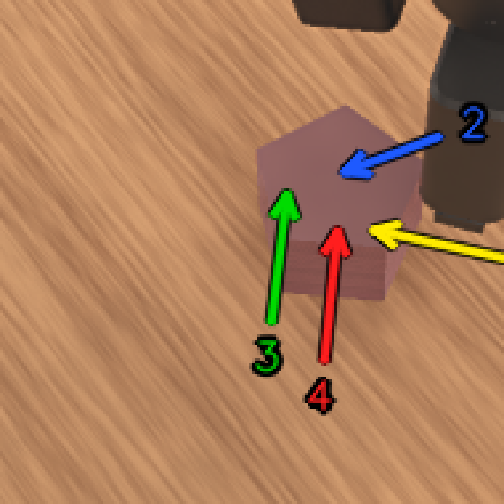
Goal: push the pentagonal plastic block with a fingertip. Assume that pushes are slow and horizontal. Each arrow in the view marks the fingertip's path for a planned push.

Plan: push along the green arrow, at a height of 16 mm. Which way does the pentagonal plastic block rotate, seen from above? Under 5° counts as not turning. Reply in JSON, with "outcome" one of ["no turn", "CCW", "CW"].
{"outcome": "CW"}

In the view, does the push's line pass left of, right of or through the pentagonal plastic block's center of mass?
Left of it

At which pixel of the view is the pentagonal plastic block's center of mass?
(338, 208)

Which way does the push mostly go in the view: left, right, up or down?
up

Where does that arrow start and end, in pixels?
From (271, 321) to (287, 194)
